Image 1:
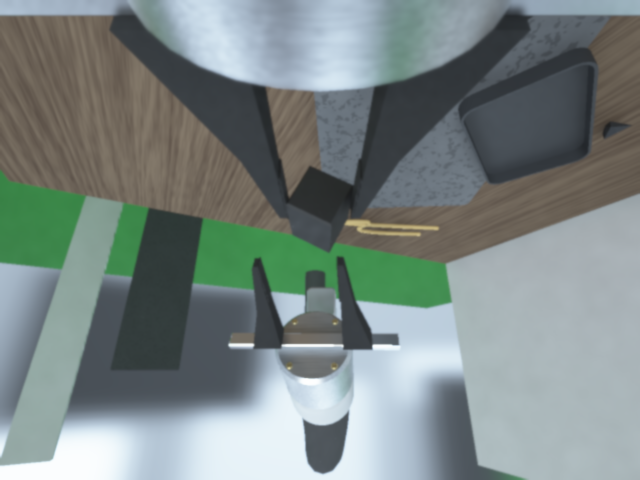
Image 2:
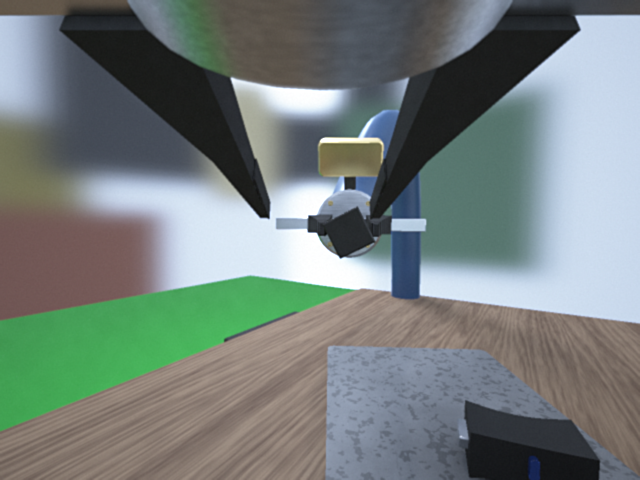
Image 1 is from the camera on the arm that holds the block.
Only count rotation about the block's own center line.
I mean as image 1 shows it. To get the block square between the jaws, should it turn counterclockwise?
yes
